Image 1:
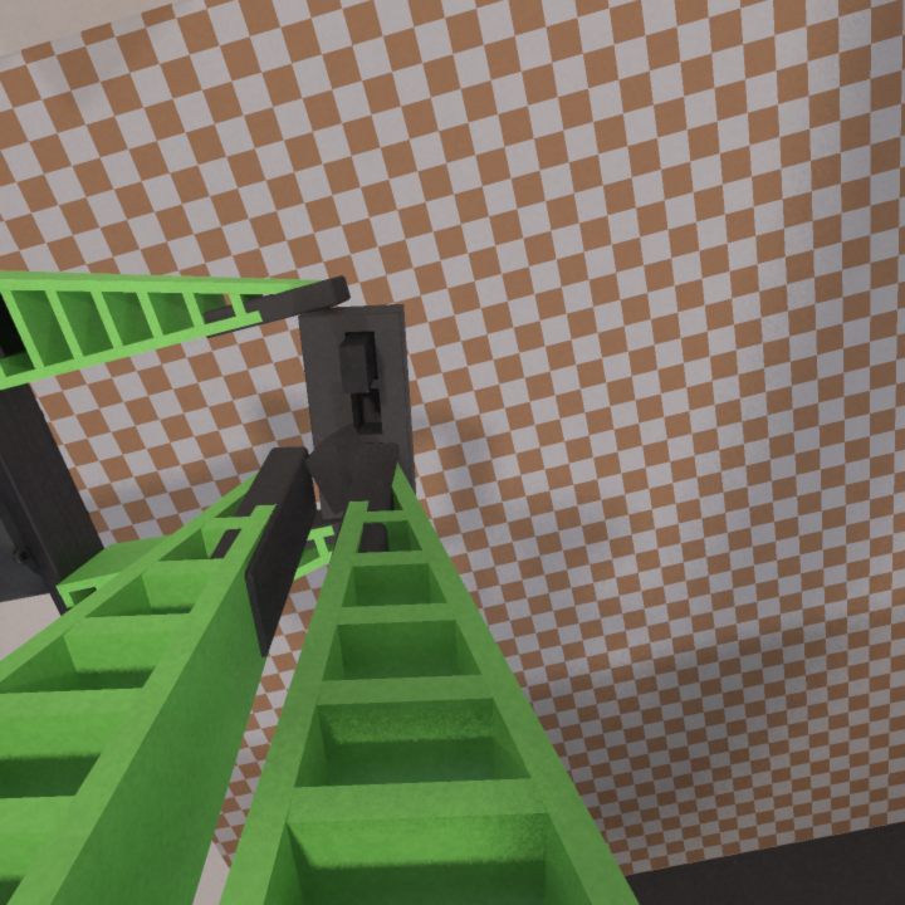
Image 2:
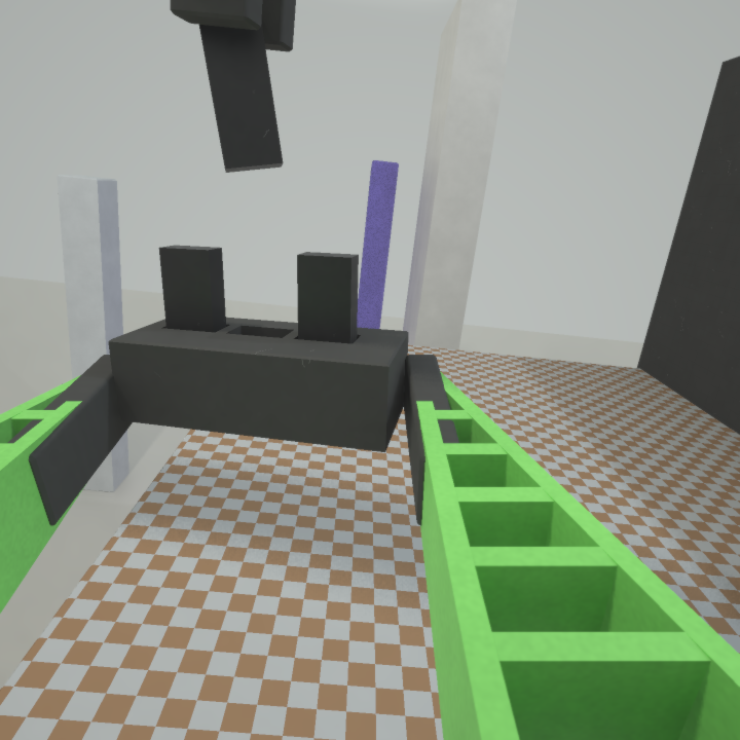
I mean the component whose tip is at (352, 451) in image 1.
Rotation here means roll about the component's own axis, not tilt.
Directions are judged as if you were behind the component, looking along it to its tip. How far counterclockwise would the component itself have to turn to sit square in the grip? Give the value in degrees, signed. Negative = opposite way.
-25
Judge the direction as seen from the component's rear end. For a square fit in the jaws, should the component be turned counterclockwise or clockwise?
Clockwise
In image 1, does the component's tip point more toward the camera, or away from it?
Away
